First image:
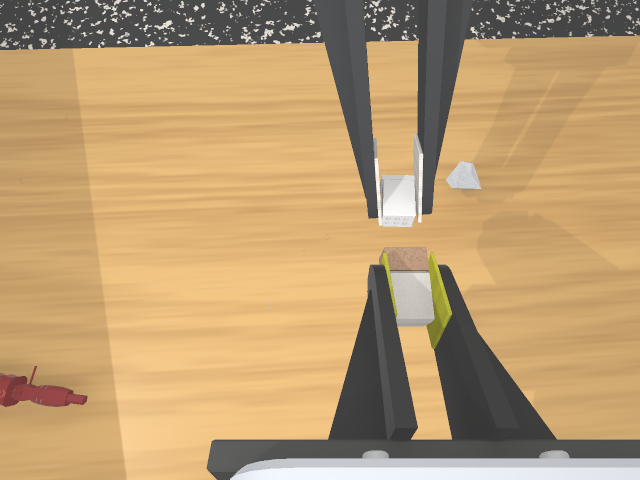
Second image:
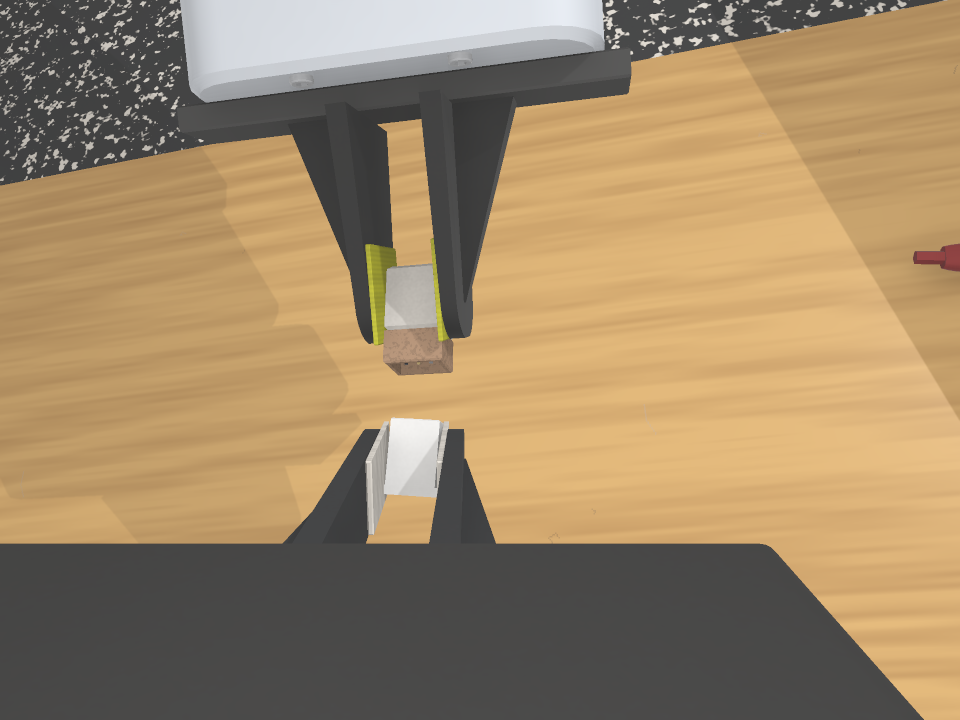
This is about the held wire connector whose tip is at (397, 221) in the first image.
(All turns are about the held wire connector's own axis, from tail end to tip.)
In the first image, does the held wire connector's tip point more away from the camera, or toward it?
Toward
